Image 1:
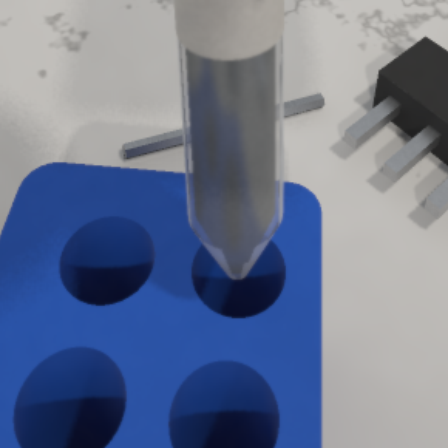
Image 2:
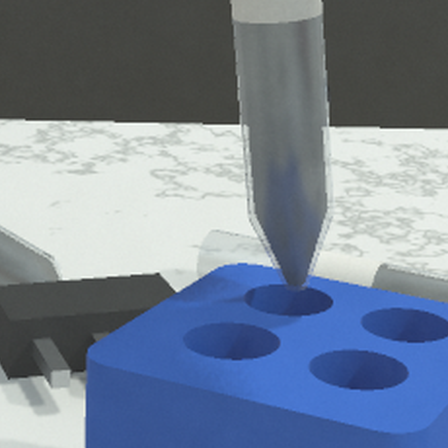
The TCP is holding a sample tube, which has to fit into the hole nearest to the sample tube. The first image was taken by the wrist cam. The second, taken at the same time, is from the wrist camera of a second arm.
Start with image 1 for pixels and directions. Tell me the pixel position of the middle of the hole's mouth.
(238, 270)
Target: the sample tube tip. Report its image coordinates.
(237, 269)
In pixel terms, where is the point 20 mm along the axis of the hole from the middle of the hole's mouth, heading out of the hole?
(243, 185)
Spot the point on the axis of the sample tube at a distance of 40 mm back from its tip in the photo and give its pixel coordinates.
(230, 51)
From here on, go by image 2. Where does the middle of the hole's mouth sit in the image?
(288, 299)
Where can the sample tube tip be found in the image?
(296, 287)
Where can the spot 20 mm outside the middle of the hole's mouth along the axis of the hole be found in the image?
(296, 179)
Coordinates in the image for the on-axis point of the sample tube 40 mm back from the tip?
(279, 40)
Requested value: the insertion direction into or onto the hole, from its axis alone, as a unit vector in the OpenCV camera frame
[-0.07, 0.97, 0.24]
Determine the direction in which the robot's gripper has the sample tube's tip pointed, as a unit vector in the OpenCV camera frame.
[0.06, 0.96, 0.26]
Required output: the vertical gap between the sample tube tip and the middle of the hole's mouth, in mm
2 mm
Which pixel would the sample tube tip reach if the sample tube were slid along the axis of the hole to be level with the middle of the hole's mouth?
(295, 301)
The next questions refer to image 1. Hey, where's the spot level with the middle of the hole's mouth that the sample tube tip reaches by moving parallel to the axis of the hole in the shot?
(236, 278)
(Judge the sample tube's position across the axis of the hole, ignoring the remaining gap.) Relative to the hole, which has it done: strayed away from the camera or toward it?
toward
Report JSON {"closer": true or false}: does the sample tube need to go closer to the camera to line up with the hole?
{"closer": false}
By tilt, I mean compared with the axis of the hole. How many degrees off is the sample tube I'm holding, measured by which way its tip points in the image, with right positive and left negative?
3°
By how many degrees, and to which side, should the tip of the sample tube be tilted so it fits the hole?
3° to the left
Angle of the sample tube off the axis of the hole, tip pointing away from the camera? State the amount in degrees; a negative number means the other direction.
-7
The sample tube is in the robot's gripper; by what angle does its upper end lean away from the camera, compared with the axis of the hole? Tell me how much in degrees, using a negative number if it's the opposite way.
+7
